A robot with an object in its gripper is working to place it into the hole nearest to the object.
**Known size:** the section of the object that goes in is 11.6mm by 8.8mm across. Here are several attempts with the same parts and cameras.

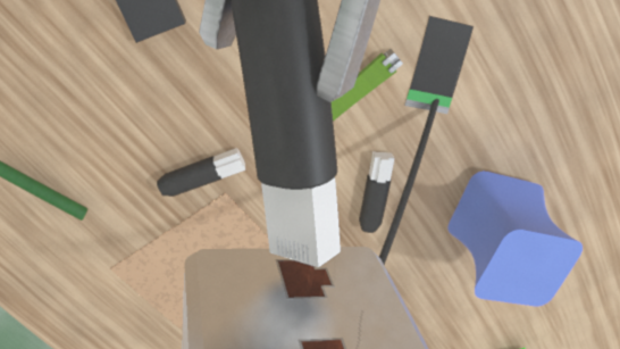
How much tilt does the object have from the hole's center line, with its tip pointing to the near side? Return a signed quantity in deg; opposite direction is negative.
5

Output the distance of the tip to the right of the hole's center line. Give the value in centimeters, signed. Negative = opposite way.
0.00

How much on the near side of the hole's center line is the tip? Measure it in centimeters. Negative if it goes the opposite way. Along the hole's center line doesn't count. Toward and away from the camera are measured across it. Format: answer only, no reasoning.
0.01

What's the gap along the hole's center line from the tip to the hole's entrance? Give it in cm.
0.58 cm

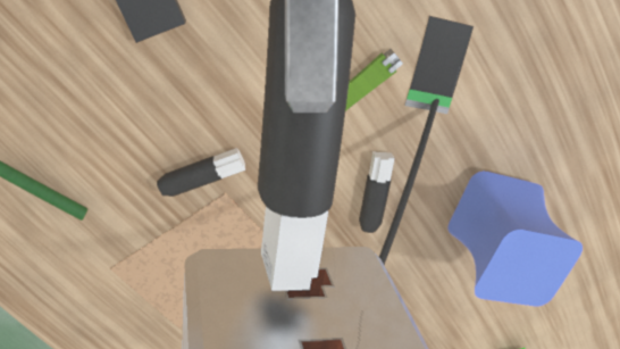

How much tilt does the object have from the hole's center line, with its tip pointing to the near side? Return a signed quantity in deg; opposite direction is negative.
0

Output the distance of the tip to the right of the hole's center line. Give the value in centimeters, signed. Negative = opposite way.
-0.32

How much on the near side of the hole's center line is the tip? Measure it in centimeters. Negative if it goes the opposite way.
0.53

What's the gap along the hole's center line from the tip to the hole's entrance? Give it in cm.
0.48 cm

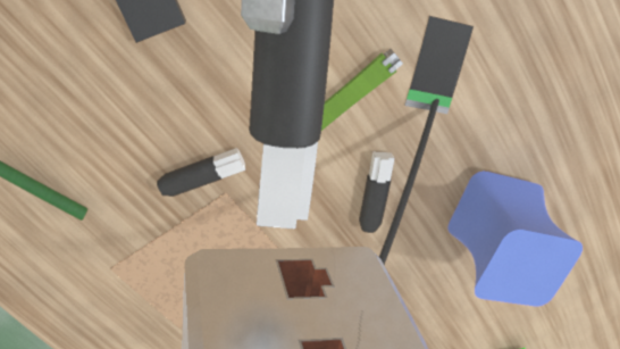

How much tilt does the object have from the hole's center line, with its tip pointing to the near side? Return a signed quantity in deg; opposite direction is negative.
0

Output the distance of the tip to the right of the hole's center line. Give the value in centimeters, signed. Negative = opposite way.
-0.62

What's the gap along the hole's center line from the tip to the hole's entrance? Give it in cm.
1.43 cm

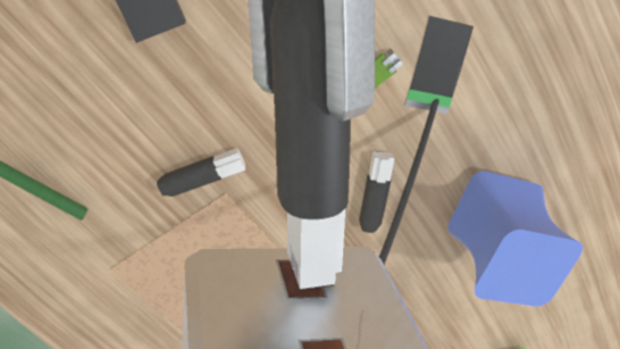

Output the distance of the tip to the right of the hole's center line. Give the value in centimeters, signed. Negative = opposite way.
0.16

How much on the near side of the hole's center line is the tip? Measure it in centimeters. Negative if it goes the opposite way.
-0.08

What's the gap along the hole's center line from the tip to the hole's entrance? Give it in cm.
0.19 cm

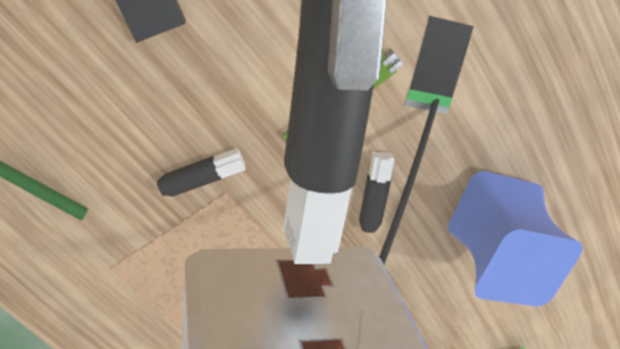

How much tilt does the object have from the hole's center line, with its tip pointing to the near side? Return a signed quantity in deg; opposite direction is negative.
-2

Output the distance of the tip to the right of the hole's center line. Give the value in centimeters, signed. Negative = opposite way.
0.00

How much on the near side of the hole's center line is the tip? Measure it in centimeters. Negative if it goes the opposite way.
-0.02

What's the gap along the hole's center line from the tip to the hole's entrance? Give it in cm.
0.73 cm

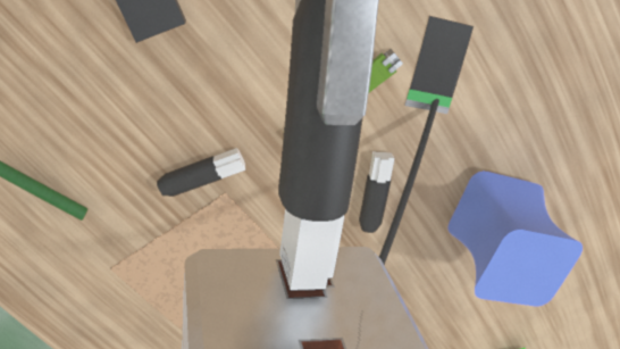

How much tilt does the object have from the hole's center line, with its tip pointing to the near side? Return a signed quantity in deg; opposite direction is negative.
0

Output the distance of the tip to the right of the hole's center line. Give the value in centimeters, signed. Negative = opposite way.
0.00

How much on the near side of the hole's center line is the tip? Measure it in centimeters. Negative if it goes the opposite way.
0.00

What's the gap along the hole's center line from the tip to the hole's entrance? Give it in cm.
0.15 cm

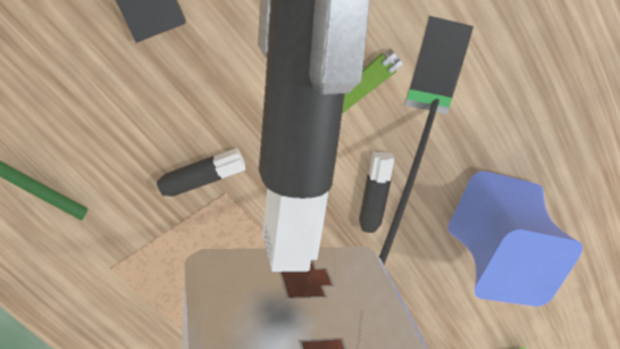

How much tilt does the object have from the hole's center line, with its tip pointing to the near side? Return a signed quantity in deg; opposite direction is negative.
0

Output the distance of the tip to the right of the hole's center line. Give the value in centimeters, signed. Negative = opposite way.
-0.36

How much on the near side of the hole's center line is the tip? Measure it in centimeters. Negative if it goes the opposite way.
0.27

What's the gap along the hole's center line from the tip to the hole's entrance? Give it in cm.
0.69 cm

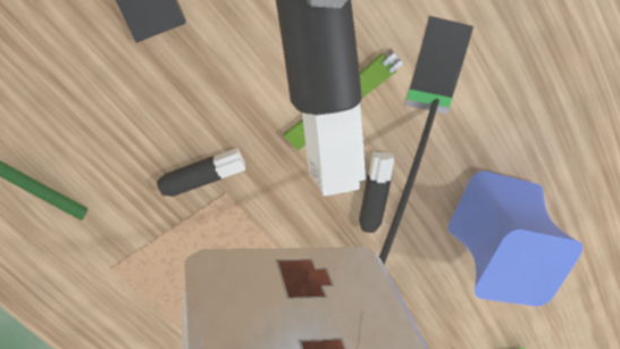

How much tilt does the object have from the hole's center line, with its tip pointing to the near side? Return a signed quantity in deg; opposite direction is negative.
0

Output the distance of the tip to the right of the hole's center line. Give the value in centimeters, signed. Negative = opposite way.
0.32

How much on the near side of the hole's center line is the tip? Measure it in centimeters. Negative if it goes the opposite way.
-0.59

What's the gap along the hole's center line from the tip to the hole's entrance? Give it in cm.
1.84 cm
